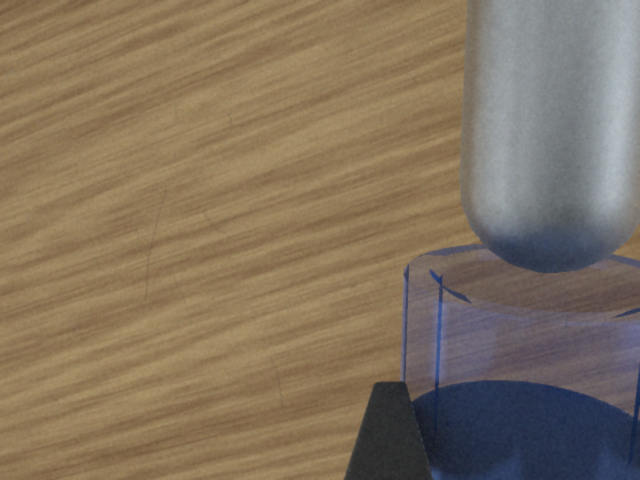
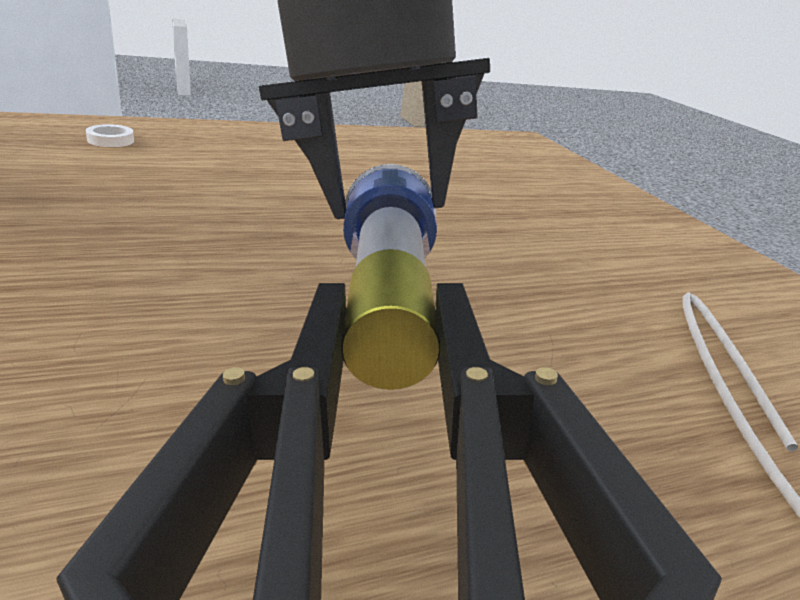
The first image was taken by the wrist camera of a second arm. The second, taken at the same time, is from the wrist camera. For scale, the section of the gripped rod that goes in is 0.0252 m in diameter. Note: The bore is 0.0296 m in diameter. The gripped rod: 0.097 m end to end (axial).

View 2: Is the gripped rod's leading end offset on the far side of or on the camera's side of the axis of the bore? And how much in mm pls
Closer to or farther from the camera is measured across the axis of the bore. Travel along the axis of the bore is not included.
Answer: camera's side, 2.0 mm

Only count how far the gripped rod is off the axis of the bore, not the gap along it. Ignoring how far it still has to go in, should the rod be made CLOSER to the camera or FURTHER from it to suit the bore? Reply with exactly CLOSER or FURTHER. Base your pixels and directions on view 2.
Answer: FURTHER

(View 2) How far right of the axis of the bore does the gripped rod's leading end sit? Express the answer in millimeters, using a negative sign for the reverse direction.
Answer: +0.2

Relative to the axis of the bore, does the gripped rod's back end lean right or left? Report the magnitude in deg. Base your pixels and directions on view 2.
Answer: 0°

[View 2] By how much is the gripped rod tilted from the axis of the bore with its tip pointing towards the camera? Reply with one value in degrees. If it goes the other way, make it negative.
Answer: 0
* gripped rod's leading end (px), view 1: (544, 268)
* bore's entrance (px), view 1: (541, 274)
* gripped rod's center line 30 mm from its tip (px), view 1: (561, 51)
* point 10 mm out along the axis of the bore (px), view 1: (547, 208)
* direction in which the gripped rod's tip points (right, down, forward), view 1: [0.00, 0.97, 0.23]
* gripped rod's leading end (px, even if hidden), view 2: (390, 227)
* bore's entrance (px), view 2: (390, 231)
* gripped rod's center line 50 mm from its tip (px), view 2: (390, 277)
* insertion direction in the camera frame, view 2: [0.00, -0.47, 0.88]
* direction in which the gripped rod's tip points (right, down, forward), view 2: [0.00, -0.47, 0.89]
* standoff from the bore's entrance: 1.6 mm
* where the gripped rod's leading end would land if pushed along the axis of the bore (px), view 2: (390, 226)
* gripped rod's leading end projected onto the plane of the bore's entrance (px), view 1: (543, 278)
